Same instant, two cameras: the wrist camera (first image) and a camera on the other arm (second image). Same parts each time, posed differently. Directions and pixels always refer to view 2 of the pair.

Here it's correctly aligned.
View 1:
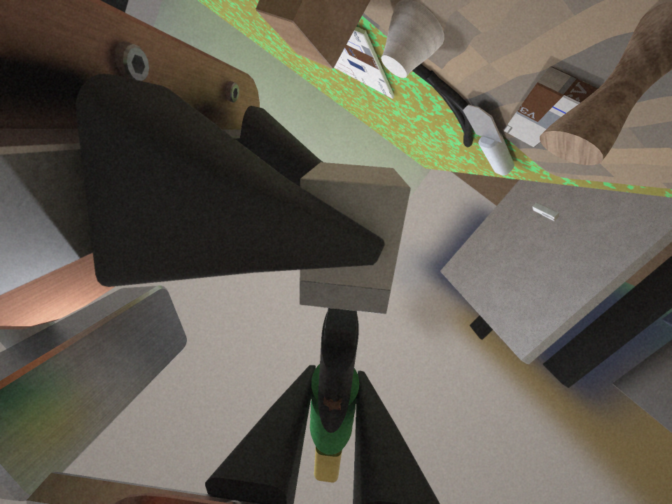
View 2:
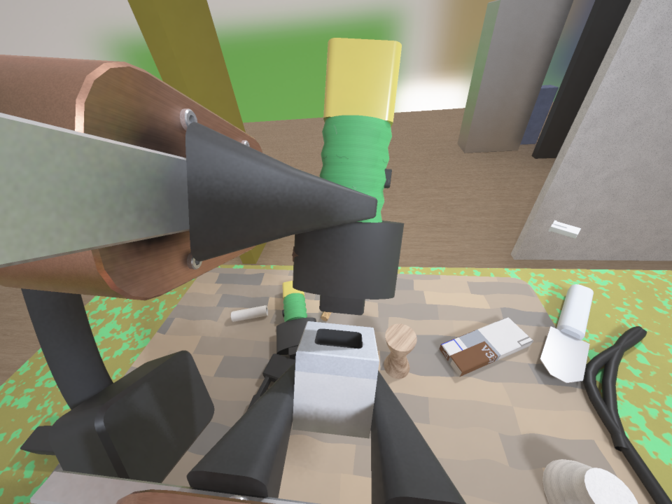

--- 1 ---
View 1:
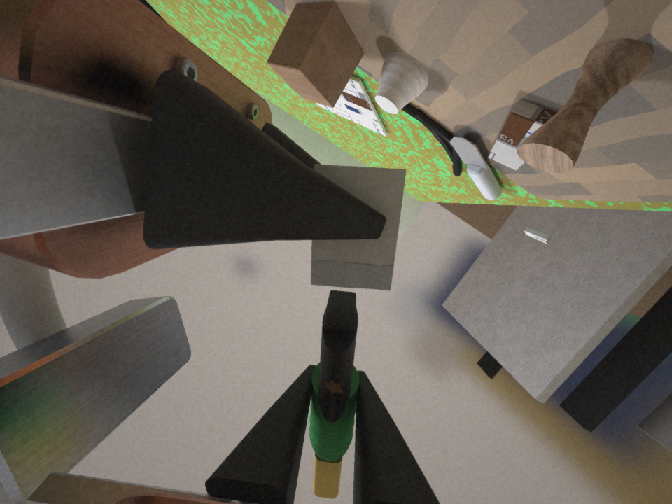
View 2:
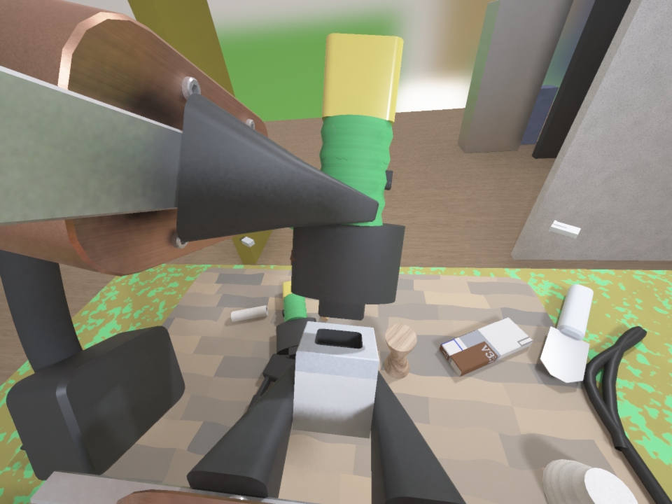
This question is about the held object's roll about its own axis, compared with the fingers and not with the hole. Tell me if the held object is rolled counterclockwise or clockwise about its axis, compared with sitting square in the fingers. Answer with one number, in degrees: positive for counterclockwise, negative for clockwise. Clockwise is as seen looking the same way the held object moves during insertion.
0

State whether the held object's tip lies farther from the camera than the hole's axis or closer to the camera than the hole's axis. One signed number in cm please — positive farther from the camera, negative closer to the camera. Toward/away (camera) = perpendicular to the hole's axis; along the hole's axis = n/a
-0.22

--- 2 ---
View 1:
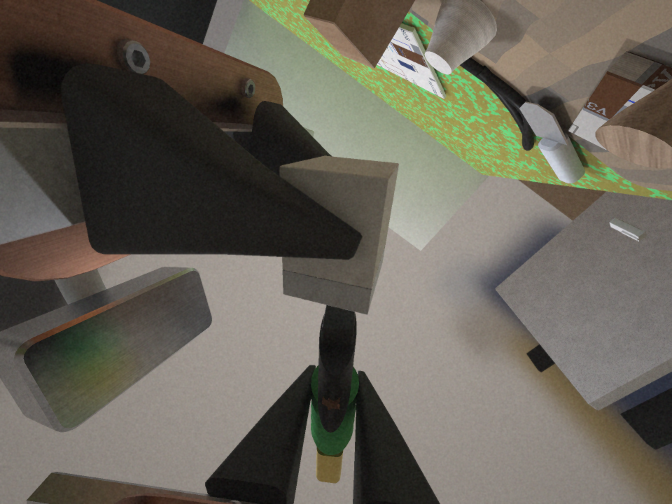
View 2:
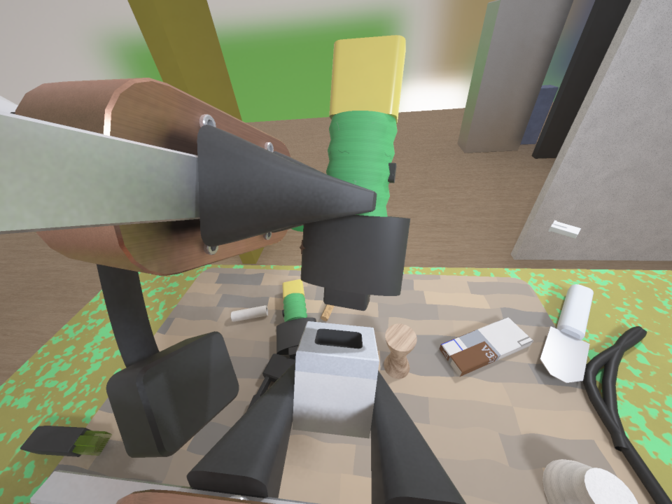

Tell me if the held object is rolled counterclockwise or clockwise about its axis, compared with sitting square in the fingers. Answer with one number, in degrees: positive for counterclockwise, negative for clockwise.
0

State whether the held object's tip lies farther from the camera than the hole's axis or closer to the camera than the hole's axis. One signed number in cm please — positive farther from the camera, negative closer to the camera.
0.08

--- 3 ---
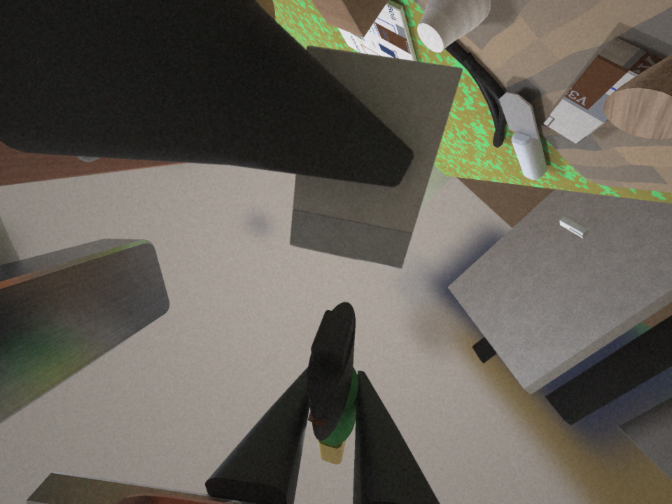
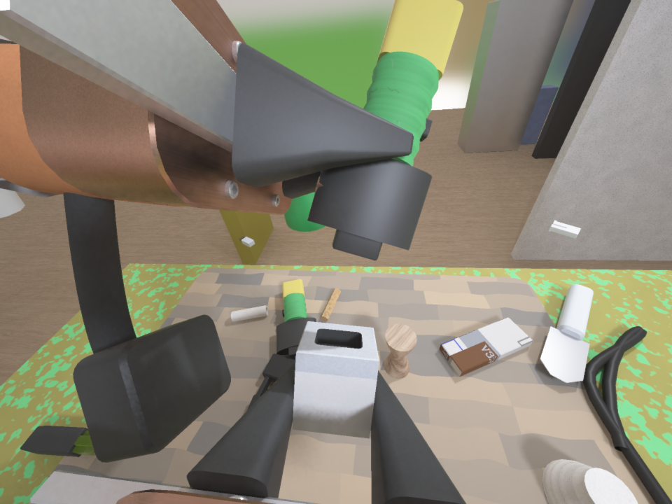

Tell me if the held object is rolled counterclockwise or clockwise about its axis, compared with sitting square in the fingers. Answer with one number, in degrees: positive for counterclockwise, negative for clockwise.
10
